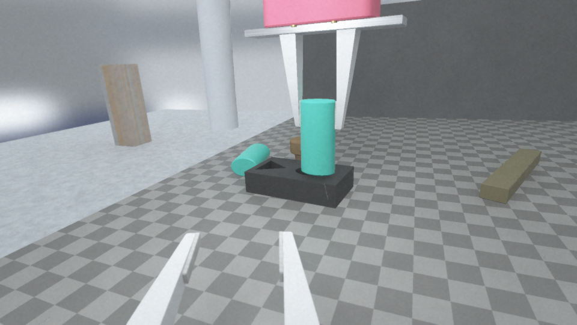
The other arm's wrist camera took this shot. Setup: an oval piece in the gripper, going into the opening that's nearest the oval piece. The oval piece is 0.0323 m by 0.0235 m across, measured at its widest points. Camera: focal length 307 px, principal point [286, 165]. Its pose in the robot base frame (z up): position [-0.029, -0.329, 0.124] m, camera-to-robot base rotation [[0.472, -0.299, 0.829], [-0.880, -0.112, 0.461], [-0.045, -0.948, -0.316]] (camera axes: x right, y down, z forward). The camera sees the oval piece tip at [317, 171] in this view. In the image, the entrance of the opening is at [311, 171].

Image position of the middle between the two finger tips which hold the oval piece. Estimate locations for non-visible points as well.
[318, 127]
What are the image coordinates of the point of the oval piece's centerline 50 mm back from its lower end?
[317, 118]
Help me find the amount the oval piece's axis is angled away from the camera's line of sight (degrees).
70 degrees
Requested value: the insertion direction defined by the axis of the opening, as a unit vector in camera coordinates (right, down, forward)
[0.04, 0.95, 0.32]
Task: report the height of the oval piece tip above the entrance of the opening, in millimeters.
4.3 mm
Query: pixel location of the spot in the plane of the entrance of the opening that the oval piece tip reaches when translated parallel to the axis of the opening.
[317, 176]
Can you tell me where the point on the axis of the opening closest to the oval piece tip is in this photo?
[311, 167]
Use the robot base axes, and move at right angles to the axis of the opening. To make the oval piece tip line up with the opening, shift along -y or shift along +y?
+y
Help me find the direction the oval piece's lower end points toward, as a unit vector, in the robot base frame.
[-0.01, 0.01, -1.00]
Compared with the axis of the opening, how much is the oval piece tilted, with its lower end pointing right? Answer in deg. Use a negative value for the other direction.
-1
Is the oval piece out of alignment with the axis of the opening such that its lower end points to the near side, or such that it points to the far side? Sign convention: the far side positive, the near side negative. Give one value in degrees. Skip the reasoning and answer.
0
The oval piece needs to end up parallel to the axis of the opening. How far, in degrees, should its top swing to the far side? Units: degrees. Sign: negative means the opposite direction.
0
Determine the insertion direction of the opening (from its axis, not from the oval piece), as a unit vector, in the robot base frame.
[0.00, 0.00, -1.00]
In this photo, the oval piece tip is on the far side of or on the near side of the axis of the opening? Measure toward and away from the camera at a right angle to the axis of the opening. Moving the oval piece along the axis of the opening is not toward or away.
near side
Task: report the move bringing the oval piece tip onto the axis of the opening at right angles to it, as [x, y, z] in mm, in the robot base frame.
[10.3, 11.5, 0.0]
